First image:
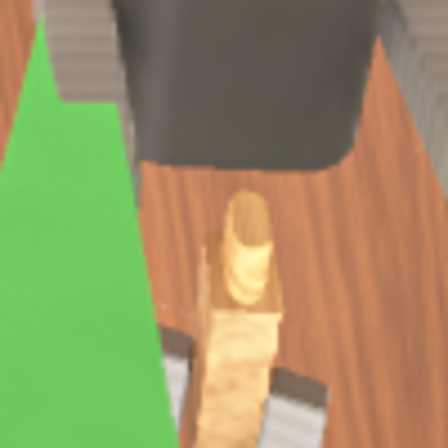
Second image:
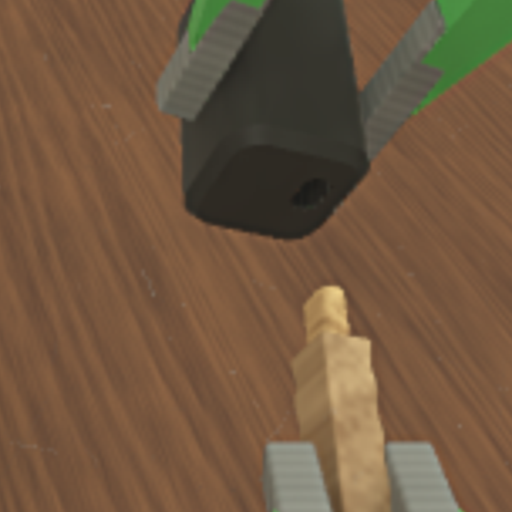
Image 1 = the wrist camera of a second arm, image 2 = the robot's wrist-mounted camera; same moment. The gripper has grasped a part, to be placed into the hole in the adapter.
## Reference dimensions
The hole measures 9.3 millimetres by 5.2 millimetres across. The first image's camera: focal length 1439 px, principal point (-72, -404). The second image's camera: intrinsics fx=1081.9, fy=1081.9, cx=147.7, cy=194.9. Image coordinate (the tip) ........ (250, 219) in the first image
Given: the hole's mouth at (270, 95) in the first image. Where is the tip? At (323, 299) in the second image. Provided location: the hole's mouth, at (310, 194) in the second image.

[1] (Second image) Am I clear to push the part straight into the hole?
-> Yes. It's lined up and straight, so guide it straight in.
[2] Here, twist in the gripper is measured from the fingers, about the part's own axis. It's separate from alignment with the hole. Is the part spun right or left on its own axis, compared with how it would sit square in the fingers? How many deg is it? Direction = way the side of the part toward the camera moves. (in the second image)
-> Right, 19.0°
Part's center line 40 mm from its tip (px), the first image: (221, 406)
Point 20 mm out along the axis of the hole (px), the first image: (252, 206)
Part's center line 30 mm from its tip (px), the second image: (343, 464)
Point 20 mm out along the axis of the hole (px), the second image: (321, 286)
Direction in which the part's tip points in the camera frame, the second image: [-0.01, -0.80, 0.59]
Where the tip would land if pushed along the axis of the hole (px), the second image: (310, 194)
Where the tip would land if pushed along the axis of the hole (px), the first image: (269, 95)
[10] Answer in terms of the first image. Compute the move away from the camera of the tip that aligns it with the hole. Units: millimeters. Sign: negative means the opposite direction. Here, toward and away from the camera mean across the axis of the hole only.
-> 0
